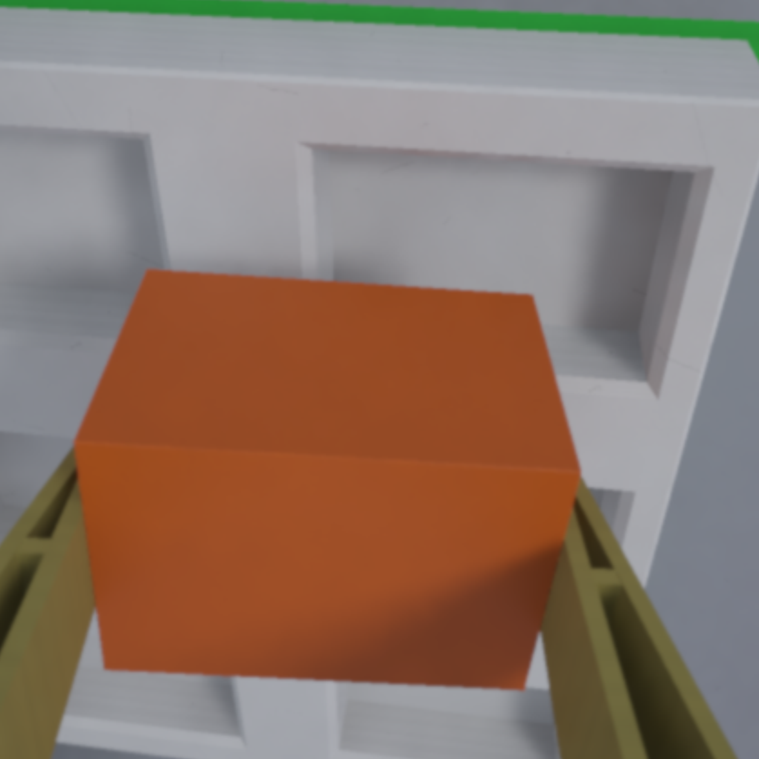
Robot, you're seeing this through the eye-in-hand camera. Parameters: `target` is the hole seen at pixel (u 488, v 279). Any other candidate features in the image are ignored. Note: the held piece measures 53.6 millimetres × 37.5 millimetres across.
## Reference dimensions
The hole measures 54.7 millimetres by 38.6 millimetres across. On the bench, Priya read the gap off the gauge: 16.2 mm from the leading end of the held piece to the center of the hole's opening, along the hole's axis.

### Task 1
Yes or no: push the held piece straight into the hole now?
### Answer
No. Tilt the held piece's back end 7° left and 5° farther from the camera, pivoting on its leading end. Roll it 4° counterclockwise, as seen from its back end. Move the held piece 20.4 mm right and 13.1 mm closer to the camera. Then slide it straight in.
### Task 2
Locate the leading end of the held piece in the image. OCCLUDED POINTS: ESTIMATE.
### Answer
[334, 389]
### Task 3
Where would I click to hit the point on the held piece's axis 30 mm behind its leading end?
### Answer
[325, 535]
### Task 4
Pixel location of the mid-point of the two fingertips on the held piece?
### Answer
[330, 454]
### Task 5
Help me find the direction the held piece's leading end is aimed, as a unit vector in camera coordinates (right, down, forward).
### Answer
[0.00, -0.55, 0.84]
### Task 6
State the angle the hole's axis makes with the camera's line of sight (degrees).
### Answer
33°
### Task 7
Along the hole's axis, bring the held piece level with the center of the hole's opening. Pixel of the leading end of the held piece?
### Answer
[351, 325]
